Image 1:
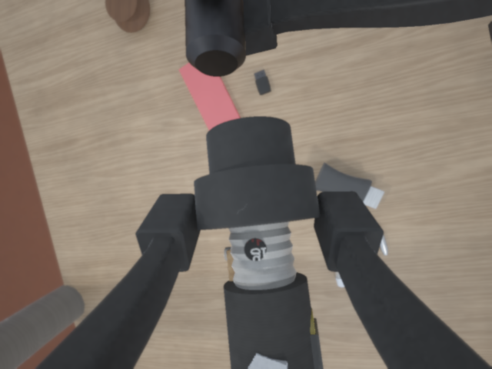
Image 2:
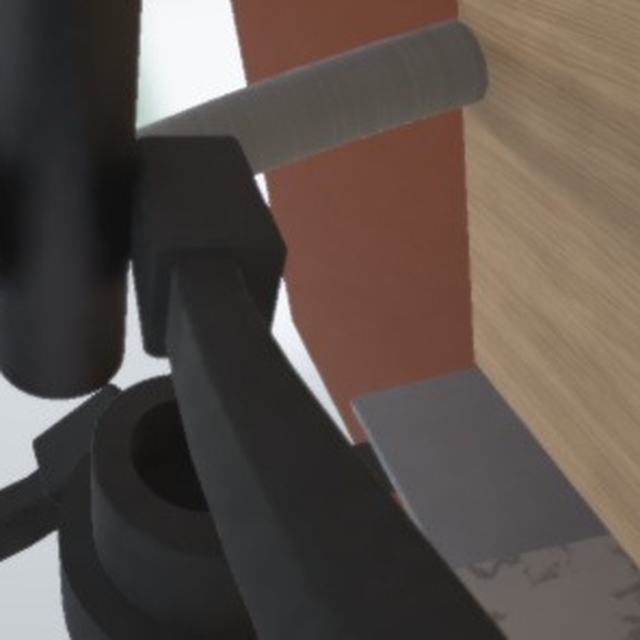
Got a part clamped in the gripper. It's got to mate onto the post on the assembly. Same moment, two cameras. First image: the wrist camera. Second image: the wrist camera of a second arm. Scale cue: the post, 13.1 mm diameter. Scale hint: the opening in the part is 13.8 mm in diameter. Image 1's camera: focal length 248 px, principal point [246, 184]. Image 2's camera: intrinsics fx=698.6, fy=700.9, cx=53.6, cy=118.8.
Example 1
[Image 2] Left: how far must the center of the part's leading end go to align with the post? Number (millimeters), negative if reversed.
14.4

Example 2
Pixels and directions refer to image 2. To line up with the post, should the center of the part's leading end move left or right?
left

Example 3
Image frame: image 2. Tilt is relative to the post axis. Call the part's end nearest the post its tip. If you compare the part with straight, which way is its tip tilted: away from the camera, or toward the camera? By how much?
Away from the camera, 2 degrees

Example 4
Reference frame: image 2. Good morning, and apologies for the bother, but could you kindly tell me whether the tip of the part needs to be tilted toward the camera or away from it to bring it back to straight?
Toward

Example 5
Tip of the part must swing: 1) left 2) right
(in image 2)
2

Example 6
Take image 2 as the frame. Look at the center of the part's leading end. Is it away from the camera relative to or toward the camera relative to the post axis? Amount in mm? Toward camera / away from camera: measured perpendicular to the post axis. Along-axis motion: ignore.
0.1 mm toward

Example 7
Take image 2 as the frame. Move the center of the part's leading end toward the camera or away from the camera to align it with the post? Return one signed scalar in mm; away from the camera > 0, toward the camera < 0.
0.1

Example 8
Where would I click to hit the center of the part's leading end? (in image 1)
[248, 133]

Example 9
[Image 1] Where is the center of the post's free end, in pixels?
[216, 64]

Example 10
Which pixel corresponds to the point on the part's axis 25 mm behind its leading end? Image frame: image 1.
[259, 229]

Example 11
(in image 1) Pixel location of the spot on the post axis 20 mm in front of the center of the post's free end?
[220, 153]

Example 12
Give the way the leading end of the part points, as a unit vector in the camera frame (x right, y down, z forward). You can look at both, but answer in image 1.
[-0.11, -0.99, 0.13]

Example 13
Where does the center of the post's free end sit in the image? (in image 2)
[59, 359]

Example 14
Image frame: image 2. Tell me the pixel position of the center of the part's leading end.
[195, 450]

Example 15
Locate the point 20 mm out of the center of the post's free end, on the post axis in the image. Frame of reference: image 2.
[60, 486]

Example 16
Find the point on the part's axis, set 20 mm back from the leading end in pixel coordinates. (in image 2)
[187, 569]

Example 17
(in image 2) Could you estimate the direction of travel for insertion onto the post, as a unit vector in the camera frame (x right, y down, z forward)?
[-0.01, -0.88, -0.47]

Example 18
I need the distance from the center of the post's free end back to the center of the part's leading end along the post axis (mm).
11.2

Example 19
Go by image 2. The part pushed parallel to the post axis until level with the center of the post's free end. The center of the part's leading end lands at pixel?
[204, 375]

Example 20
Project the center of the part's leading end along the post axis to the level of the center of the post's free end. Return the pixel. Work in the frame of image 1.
[245, 93]
